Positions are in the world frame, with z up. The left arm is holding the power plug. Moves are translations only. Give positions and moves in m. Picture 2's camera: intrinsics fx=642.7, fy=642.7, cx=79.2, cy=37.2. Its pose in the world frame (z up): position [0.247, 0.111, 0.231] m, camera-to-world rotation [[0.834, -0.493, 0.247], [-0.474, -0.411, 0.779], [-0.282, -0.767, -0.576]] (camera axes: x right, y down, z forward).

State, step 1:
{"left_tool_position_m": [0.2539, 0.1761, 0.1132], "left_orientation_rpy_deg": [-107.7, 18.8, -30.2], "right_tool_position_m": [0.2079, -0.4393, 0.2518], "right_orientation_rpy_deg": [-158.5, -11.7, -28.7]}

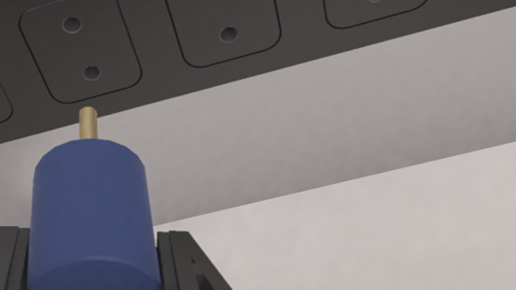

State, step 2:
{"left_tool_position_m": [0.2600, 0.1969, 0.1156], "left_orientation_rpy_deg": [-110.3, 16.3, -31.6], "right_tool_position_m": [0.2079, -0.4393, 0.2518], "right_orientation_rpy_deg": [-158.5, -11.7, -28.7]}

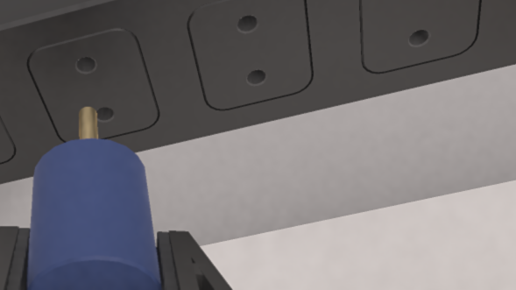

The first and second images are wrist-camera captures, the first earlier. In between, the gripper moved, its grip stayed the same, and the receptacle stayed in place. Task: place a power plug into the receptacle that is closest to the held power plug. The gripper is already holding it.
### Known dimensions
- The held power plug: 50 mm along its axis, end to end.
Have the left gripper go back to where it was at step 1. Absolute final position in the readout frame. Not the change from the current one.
[0.2539, 0.1761, 0.1132]
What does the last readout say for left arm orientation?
[-110.3, 16.3, -31.6]
